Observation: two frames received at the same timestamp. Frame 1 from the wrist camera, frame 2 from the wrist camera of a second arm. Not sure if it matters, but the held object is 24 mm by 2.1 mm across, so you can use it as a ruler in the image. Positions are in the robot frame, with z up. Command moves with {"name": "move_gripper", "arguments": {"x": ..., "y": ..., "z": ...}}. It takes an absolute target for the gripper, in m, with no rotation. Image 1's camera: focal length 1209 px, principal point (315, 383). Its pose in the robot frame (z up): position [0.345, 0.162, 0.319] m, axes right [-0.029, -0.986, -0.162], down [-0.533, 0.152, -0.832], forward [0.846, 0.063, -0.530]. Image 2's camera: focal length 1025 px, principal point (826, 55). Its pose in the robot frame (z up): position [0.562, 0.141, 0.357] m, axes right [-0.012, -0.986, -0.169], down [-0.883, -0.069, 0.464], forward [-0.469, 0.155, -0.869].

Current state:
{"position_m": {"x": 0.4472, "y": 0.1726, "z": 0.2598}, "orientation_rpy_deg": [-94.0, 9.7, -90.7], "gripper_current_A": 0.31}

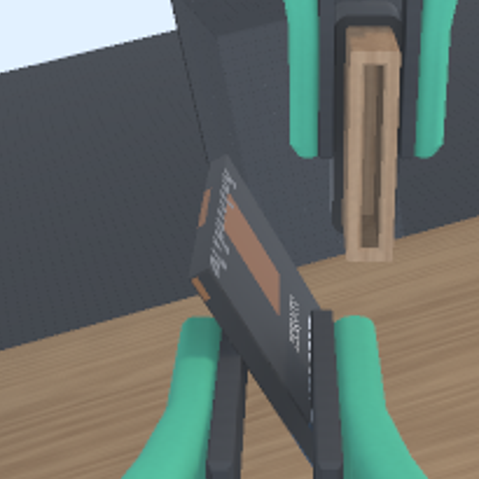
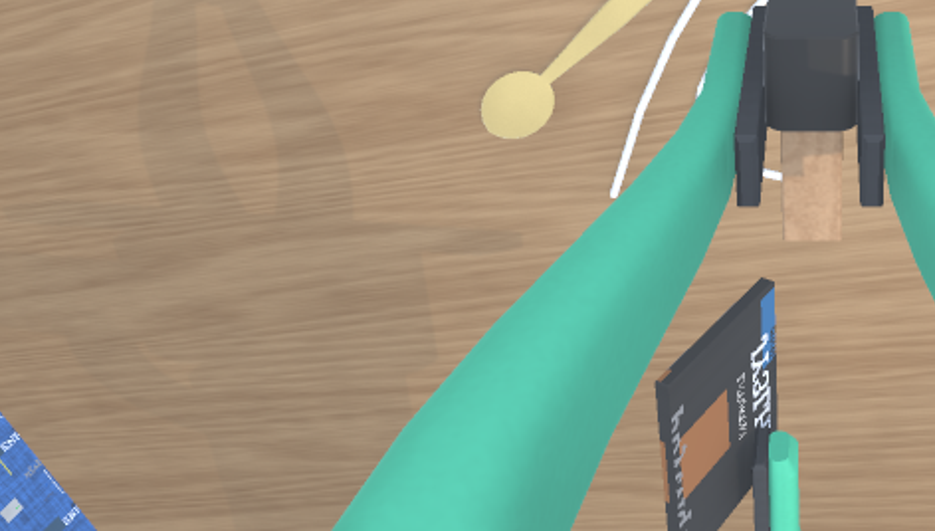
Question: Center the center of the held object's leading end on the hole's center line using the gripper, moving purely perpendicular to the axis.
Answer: {"name": "move_gripper", "arguments": {"x": 0.4472, "y": 0.1599, "z": 0.2599}}
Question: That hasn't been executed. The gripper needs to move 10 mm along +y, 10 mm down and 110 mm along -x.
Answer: {"name": "move_gripper", "arguments": {"x": 0.3372, "y": 0.1826, "z": 0.2498}}
